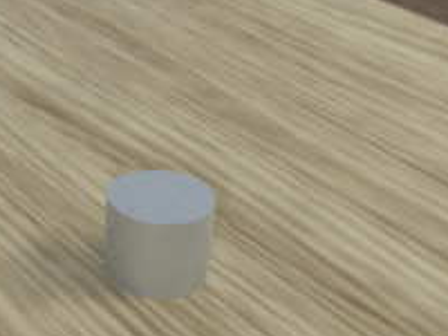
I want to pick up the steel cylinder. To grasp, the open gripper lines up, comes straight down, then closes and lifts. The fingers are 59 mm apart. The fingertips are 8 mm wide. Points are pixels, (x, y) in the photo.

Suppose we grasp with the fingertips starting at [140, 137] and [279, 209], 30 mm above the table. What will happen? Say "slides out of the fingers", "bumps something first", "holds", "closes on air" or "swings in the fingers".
closes on air
